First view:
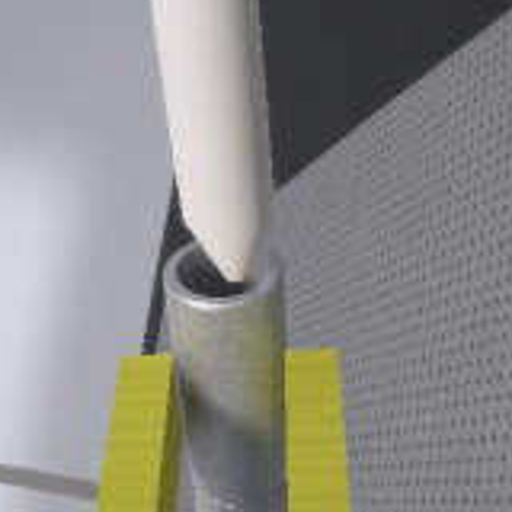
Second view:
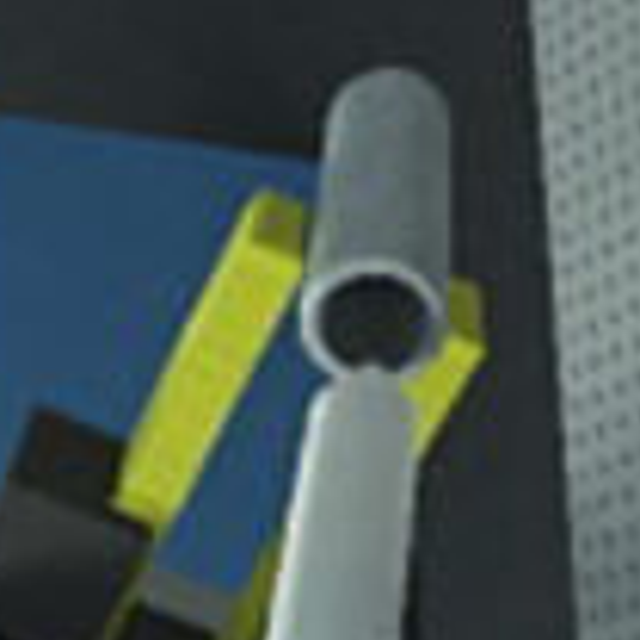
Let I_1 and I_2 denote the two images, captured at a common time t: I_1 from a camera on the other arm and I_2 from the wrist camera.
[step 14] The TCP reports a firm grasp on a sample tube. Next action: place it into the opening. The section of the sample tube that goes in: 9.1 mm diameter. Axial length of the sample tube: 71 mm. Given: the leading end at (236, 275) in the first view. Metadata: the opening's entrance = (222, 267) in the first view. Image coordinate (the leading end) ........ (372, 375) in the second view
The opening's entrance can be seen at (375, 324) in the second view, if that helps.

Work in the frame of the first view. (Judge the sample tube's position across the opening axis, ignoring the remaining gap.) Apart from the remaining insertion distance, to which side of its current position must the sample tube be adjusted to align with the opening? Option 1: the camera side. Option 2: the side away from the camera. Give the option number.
2

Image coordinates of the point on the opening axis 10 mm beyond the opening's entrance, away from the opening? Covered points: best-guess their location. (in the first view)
(216, 189)

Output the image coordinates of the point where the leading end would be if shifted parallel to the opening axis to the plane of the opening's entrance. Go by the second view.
(373, 365)

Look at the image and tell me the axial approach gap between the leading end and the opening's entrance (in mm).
1.8

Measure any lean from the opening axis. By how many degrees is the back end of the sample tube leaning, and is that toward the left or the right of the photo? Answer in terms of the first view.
2°, toward the left.

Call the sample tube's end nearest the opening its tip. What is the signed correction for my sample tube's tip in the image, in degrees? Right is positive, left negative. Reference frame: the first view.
-2°

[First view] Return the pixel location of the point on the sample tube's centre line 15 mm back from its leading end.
(221, 150)

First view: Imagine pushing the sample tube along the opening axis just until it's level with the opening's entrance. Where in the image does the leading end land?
(237, 288)
